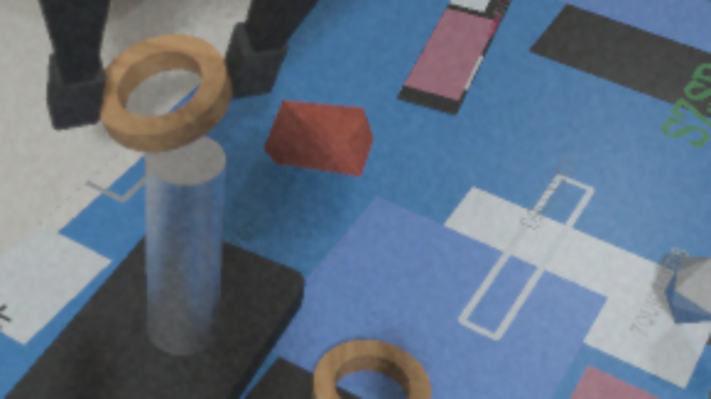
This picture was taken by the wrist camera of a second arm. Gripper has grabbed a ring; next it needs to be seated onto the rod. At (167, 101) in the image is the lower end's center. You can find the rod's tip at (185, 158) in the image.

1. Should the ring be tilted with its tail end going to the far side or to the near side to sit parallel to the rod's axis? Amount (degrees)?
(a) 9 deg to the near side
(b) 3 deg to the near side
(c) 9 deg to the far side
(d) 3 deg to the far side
c
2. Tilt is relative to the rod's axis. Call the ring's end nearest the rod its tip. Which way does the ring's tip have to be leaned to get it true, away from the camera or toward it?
Toward
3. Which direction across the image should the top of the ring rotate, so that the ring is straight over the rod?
Right
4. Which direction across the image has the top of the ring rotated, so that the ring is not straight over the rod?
Left
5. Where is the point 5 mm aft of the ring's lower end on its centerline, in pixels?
(161, 87)
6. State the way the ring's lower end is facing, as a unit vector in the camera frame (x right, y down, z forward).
[0.23, 0.65, 0.73]
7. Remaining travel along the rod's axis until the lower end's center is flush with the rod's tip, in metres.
0.0168 m
